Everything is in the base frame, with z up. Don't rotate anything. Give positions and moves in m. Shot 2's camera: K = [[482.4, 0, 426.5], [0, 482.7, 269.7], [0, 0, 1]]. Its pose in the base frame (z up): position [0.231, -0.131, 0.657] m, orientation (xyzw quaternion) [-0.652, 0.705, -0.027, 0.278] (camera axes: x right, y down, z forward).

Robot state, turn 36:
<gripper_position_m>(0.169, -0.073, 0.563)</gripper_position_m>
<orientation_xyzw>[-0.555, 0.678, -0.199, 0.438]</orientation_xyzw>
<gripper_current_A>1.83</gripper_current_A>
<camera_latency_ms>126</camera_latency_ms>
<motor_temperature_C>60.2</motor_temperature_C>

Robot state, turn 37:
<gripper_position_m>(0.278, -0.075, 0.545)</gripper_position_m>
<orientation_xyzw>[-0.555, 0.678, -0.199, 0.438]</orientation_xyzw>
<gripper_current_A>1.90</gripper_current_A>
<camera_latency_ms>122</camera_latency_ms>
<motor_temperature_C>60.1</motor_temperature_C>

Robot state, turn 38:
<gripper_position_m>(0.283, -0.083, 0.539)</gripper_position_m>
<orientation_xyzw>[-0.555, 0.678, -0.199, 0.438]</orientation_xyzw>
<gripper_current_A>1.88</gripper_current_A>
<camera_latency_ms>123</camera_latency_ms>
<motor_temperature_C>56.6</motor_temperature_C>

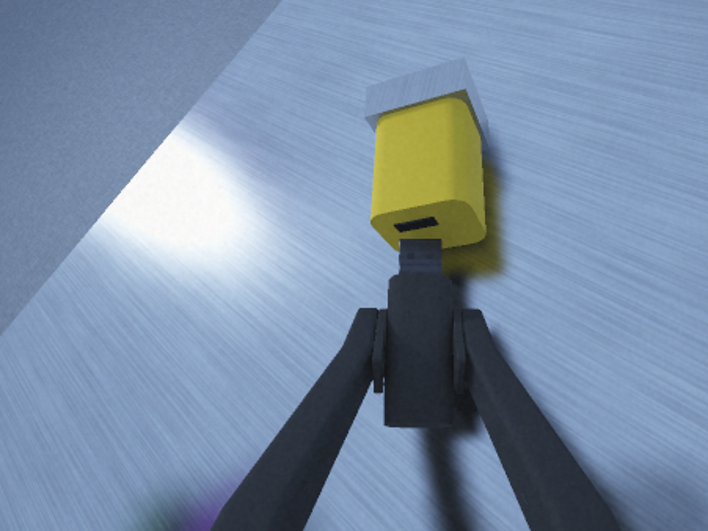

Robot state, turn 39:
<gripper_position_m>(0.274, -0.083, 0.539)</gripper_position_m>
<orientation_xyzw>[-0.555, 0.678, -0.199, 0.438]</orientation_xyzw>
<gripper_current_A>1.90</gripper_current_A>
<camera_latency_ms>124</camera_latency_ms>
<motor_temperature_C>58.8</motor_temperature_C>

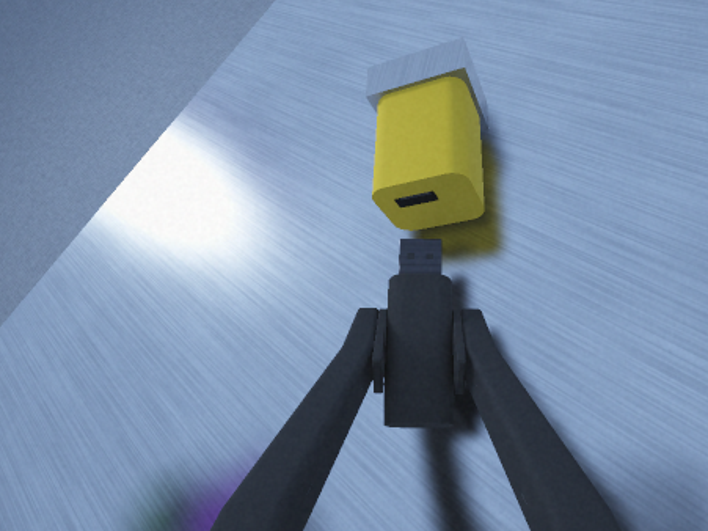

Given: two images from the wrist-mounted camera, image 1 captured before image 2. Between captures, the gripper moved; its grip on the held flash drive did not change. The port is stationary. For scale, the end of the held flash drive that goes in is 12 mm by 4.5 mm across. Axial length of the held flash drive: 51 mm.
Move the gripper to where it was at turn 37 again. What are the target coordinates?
(0.278, -0.075, 0.545)

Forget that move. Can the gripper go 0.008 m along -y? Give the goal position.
(0.274, -0.091, 0.539)
